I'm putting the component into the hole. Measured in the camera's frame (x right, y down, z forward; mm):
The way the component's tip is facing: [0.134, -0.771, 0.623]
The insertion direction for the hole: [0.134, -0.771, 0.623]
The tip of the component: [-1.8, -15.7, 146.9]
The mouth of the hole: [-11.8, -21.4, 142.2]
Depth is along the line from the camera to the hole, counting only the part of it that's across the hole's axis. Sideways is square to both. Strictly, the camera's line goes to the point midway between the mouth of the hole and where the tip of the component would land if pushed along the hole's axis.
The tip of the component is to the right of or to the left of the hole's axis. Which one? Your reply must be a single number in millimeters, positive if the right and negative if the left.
11
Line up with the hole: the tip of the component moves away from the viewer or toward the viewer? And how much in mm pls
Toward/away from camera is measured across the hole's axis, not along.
toward, 5 mm
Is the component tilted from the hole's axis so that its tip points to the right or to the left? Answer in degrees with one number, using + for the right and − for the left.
0
